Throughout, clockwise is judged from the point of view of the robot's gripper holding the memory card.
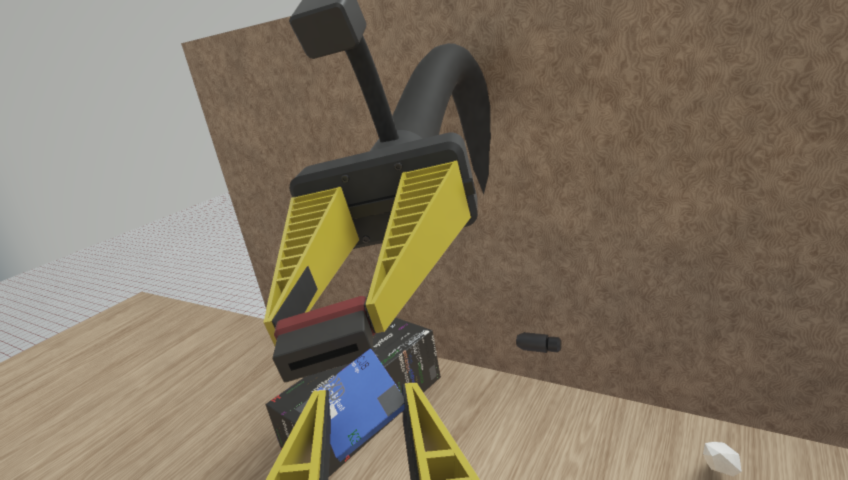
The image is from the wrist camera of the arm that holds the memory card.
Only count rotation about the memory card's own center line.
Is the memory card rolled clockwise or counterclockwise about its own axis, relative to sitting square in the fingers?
Counterclockwise
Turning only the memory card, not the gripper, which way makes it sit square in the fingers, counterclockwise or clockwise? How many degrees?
29.8° clockwise
